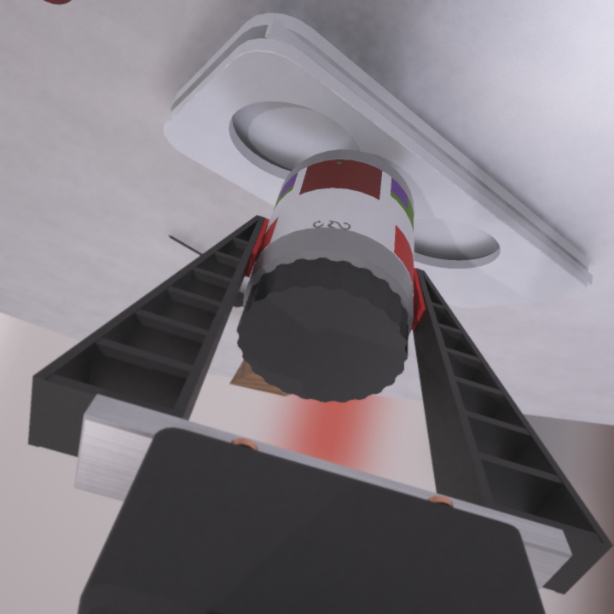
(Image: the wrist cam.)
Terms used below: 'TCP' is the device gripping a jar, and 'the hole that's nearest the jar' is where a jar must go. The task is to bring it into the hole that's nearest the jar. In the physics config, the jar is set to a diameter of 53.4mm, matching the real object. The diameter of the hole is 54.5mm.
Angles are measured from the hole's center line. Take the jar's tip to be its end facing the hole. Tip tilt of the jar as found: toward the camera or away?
As found, the tip is tilted 29° away from the camera.
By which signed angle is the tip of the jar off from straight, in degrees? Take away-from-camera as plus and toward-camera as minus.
+29°
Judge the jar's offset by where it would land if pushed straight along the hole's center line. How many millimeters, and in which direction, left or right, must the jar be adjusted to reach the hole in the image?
25.9 mm, left
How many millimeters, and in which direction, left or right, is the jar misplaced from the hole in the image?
25.9 mm, right
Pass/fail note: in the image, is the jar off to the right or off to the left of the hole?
Off to the right
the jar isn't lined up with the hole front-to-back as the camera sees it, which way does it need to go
forward, toward the camera
